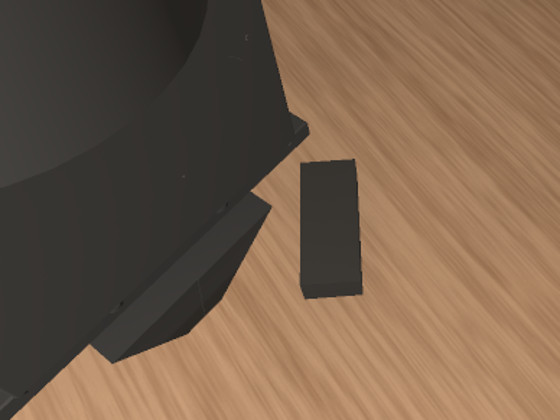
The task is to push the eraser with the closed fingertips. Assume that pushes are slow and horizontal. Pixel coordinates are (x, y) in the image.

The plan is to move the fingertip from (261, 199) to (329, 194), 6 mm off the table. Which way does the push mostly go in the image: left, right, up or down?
right

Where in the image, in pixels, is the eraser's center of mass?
(330, 226)

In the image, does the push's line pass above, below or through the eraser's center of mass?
Above it

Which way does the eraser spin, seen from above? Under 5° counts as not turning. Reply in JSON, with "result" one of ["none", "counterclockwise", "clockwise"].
{"result": "clockwise"}
